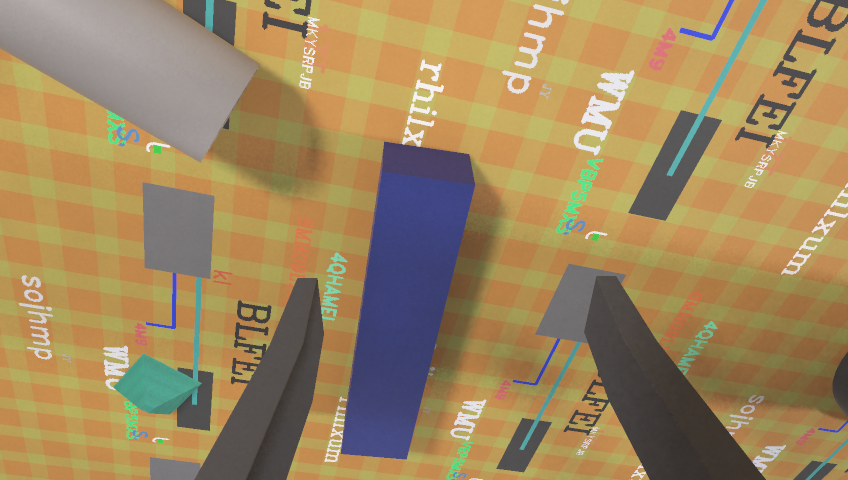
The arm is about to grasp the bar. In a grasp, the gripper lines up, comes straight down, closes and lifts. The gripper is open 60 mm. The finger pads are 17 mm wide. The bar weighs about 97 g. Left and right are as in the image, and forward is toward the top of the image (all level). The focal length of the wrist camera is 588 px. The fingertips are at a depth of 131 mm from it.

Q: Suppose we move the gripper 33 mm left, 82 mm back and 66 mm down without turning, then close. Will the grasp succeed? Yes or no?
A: No
